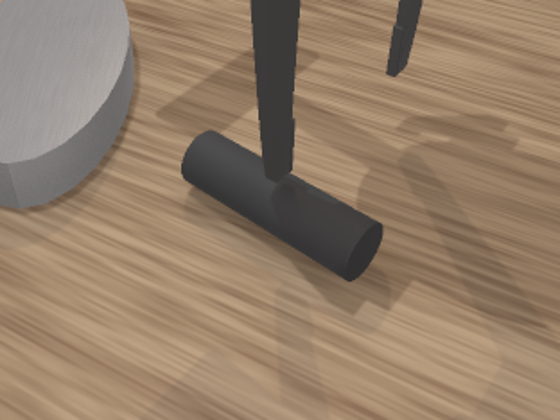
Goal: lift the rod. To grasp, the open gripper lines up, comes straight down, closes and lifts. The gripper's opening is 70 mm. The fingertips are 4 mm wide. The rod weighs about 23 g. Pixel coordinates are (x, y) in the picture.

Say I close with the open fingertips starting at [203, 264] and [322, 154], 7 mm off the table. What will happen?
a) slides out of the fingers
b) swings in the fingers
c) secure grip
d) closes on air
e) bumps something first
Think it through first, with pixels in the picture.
Way in: clear.
The fingers overlap it by 14 mm from their tips.
Width at the pads: 20 mm
Once gripped, the pads press on it head-on.
Weight: about 23 g
Center of mass: [277, 201], 4 mm horizontally from the middle of where it's gripped
The pads can hold that.
Answer: c
